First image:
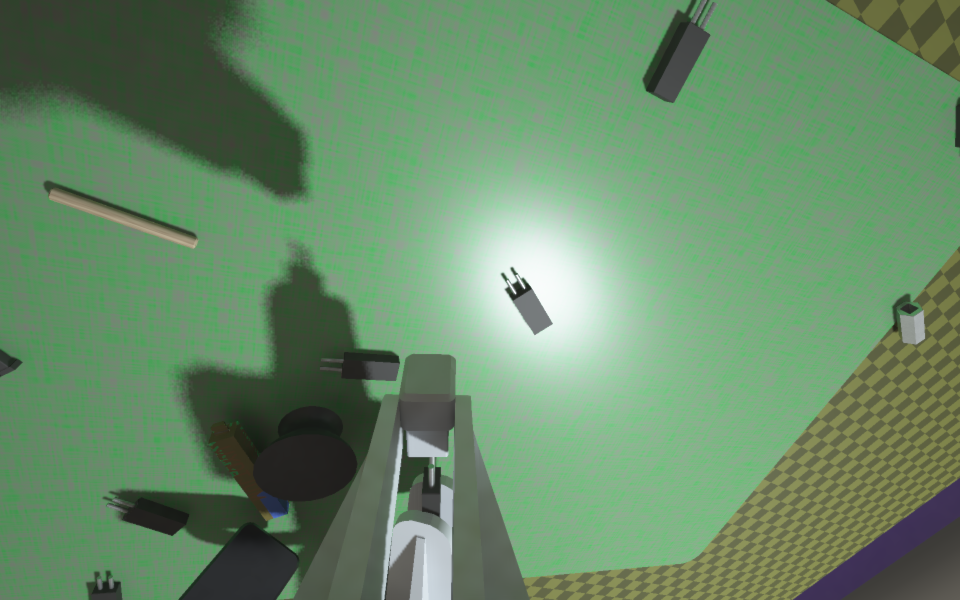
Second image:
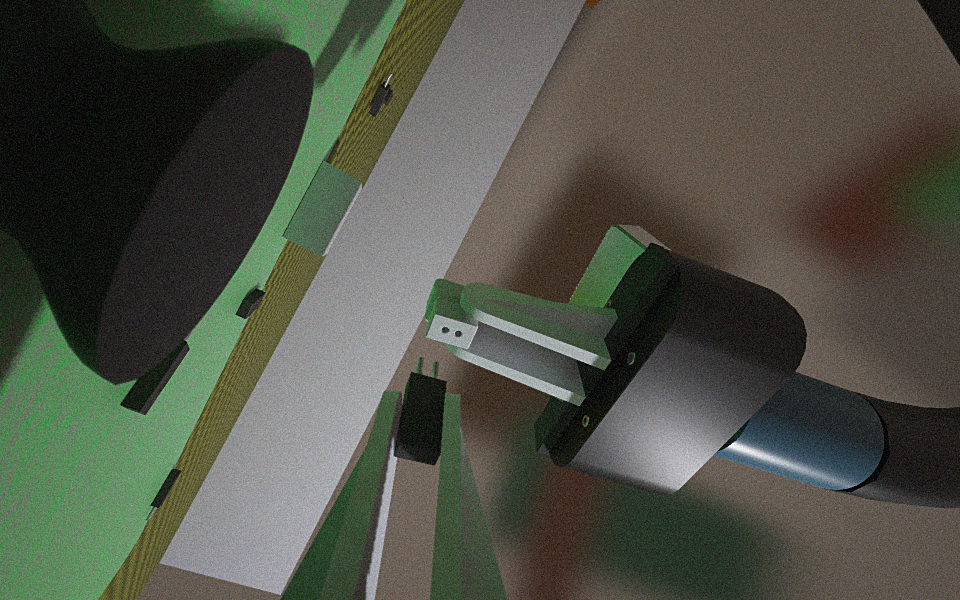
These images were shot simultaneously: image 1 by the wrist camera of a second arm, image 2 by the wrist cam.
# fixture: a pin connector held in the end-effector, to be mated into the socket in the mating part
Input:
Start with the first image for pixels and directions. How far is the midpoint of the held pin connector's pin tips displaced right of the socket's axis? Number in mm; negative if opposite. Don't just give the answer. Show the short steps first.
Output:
Tip at [431, 460], socket at [429, 435]
Gap along the axis ≈ 18.9 mm
Pushed straight in, it lands at [431, 418]
Its miss has a component of 2.2 px right
Scale that way ≈ 3.29 px/mm
Offset = 2.2 / 3.29 = 0.7 mm
Answer: +0.7
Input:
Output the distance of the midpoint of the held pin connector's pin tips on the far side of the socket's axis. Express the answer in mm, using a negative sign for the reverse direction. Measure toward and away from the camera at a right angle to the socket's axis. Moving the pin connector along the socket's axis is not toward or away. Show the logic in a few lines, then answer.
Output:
The first image: tip at [431, 460], socket at [429, 435]
The second image: tip at [428, 361], socket at [451, 332]
Let g be the gap along the axis, d the offset away from the first image's camera, and s the offset to the right in the first image
s ≈ 0.7 mm
In the first image it looks 7.9 mm out along the axis: 0.68 g - 0.73 d = 7.9
In the second image it looks -6.7 mm across the axis (right is positive): -0.94 d - 0.33 s = -6.7
Solving: g = 19.0 mm, d = 6.9 mm
Answer: +6.9
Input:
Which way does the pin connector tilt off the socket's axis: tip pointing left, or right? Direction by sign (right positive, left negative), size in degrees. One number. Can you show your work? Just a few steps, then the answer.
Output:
Tip at [431, 460]
20 mm back along its center line: [431, 498]
If it were straight, that would be at [431, 498]
The difference has a component of 0.0 px left
At about 2.82 px/mm, that's 0.0 / 2.82 = 0.0 mm
Its tail end leans asin(0.0 / 20) = 0° that way
Answer: 0
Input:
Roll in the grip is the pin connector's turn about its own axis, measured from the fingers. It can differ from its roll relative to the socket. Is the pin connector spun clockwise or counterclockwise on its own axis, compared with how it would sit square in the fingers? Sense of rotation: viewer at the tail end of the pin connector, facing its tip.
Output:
Clockwise
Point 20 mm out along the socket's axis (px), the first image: [429, 479]
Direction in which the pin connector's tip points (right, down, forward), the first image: [0.05, -0.87, -0.49]
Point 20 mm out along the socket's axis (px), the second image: [449, 368]
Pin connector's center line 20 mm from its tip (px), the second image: [423, 407]
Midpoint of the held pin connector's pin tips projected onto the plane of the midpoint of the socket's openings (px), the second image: [433, 327]
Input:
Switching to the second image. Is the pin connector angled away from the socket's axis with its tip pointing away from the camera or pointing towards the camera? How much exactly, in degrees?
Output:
0°
